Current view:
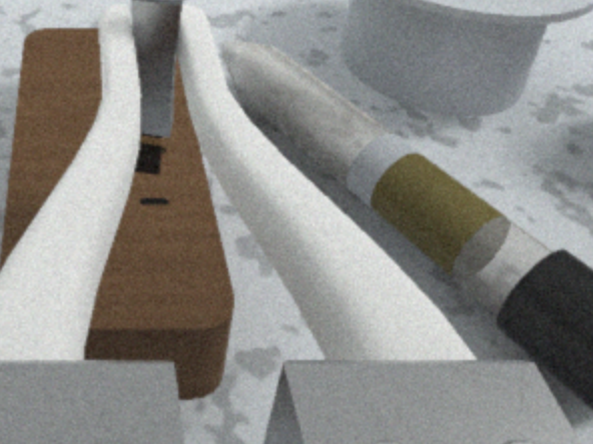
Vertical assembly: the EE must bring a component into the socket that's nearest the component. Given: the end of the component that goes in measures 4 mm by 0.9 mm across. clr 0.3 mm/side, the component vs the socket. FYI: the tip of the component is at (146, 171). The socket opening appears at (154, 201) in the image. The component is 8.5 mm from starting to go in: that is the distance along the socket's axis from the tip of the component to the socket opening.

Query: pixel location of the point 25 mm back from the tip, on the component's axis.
(156, 26)
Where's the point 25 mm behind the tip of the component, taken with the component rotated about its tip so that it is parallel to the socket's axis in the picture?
(155, 22)
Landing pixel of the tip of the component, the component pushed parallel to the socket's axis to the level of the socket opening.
(143, 214)
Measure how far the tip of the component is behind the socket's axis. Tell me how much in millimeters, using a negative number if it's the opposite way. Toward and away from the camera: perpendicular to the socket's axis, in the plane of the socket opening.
-3
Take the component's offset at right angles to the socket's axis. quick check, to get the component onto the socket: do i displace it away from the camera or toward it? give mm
away from the camera, 3 mm
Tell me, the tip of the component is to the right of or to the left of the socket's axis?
left
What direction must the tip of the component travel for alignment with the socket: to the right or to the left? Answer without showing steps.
right
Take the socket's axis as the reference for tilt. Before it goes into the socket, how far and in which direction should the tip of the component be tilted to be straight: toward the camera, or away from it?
2° toward the camera
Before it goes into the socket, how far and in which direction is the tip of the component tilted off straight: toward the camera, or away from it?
2° away from the camera
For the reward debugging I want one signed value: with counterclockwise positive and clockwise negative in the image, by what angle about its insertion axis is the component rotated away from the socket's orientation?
-14°
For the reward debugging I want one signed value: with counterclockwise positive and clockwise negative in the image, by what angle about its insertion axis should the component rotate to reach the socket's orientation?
14°
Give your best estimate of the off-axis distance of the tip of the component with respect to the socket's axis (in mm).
3 mm
